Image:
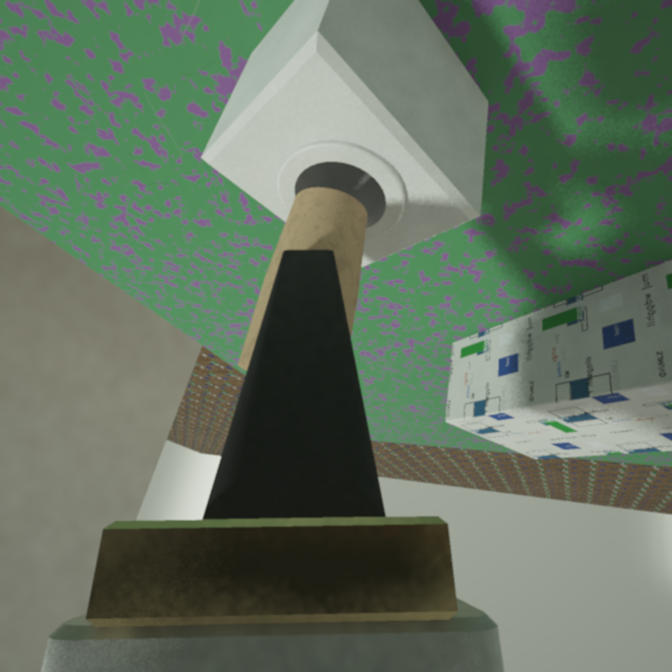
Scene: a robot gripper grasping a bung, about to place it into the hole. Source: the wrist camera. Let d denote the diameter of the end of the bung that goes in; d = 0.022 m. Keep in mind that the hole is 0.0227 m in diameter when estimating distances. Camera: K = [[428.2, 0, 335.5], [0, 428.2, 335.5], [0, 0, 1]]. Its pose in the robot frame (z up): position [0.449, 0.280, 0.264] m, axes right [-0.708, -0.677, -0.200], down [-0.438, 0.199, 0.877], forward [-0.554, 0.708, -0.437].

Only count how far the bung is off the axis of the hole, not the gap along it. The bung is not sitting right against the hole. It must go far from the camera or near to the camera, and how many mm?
Near to the camera, by 2.4 mm.
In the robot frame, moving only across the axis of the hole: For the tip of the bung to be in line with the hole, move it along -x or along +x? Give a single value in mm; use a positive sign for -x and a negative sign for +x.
-0.1
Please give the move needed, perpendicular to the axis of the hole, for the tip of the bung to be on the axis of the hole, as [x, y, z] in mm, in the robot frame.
[0.1, -2.8, 0.0]
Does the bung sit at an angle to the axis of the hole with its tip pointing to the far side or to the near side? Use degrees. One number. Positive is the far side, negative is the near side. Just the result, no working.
-11
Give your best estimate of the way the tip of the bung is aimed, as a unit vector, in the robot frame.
[0.13, -0.15, -0.98]
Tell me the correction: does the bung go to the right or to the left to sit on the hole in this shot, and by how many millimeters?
To the right, 1.5 millimeters
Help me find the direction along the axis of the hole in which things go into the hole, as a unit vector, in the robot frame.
[0.00, 0.00, -1.00]
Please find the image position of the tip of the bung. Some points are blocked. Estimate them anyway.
(330, 210)
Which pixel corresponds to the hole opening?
(339, 199)
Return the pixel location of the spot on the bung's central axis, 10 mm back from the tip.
(321, 246)
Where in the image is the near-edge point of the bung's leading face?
(336, 189)
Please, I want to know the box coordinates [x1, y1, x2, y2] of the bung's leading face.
[294, 187, 367, 230]
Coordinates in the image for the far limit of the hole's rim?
(331, 229)
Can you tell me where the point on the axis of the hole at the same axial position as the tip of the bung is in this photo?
(338, 205)
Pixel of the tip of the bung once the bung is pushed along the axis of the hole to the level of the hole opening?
(332, 204)
